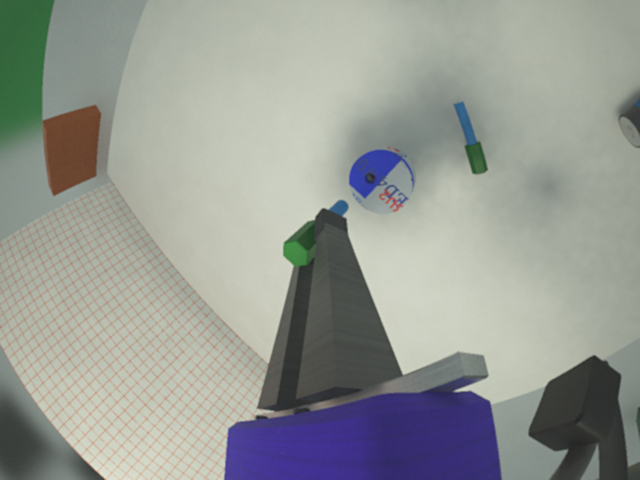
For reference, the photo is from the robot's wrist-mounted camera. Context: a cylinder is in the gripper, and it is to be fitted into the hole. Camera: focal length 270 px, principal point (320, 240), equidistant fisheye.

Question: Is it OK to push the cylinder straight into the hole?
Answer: Yes. It's lined up and straight, so push it straight in.
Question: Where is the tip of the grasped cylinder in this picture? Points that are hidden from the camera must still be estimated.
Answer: (342, 206)
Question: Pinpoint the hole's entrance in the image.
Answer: (369, 178)
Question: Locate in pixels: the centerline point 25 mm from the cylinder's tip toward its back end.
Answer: (326, 221)
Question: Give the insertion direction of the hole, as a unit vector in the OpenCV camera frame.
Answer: [0.42, -0.46, 0.78]
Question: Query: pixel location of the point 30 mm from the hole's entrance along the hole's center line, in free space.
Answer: (360, 188)
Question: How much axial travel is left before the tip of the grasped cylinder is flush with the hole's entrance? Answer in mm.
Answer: 71 mm
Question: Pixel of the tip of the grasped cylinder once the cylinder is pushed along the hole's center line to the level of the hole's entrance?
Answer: (370, 178)
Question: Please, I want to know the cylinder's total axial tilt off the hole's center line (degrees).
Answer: 0
